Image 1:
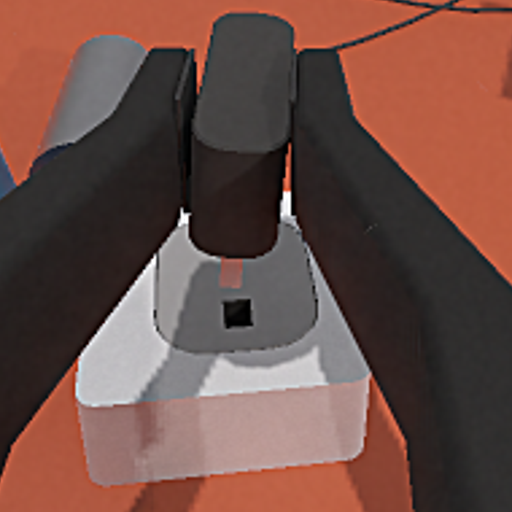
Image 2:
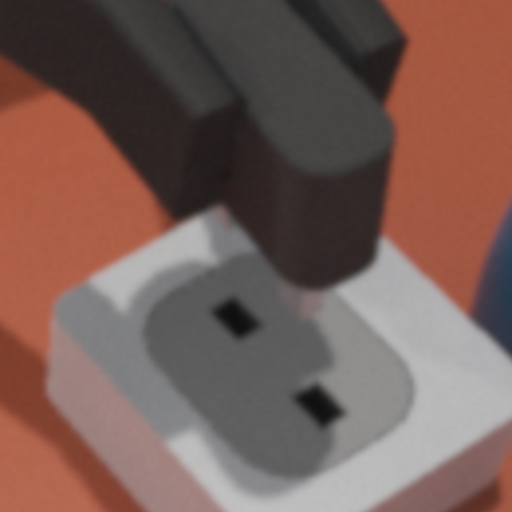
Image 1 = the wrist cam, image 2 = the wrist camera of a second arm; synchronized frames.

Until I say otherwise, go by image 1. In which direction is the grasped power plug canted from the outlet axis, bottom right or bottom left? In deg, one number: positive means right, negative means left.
-4
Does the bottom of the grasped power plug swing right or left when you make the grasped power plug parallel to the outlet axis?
Right
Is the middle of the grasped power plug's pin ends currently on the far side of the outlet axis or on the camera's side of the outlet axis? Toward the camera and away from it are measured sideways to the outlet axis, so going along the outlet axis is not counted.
Camera's side
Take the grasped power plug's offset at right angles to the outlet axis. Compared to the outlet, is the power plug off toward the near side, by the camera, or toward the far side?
Toward the near side, 8.1 mm.
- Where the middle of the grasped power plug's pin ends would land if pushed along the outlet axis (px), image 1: [237, 303]
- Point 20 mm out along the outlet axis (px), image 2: [297, 285]
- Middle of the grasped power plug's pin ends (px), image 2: [263, 259]
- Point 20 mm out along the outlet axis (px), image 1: [233, 207]
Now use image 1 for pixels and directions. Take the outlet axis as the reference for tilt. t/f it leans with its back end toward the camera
true
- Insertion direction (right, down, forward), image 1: [-0.04, 0.86, 0.51]
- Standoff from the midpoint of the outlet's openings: 18.4 mm
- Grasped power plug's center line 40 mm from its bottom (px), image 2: [275, 67]
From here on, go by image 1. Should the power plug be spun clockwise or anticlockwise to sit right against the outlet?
anticlockwise
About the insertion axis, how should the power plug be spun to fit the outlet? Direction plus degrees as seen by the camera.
CCW 8°
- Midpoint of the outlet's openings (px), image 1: [234, 278]
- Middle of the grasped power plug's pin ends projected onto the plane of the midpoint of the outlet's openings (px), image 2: [247, 329]
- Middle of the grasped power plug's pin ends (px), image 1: [235, 237]
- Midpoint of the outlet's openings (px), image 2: [277, 360]
